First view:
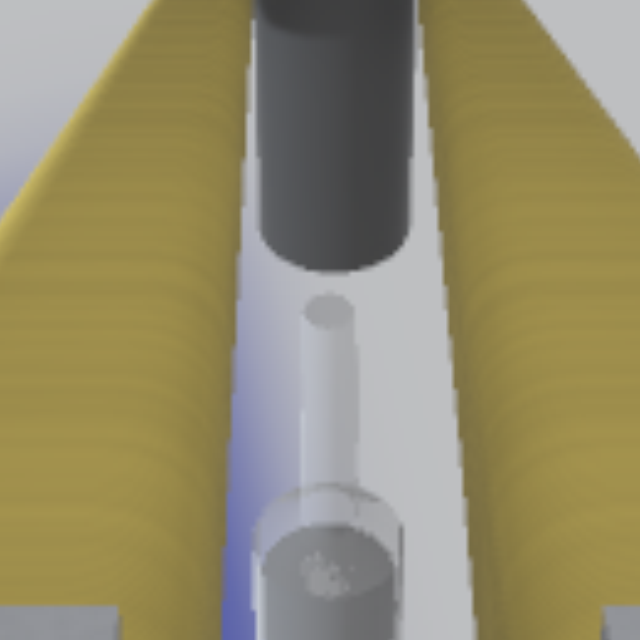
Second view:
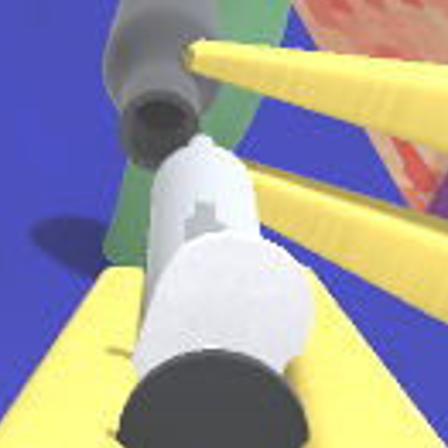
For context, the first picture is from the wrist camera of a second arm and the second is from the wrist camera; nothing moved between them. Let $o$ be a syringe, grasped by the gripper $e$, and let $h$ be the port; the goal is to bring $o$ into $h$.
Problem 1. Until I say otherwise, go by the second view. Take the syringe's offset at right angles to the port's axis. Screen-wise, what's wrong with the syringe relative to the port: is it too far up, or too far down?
It's too far down on the screen.
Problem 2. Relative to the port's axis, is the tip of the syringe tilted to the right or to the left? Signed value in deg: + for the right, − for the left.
0
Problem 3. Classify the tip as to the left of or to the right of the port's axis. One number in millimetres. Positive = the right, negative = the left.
5.5
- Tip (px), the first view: [329, 311]
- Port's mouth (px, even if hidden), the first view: [334, 222]
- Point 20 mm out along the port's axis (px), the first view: [333, 420]
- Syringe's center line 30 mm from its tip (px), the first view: [328, 594]
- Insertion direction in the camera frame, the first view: [0.00, -0.81, -0.58]
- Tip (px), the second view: [201, 148]
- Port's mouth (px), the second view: [159, 131]
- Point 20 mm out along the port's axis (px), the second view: [156, 166]
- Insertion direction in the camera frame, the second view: [0.01, -0.31, 0.95]
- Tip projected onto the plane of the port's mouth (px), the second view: [200, 142]
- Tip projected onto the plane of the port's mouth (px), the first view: [329, 275]
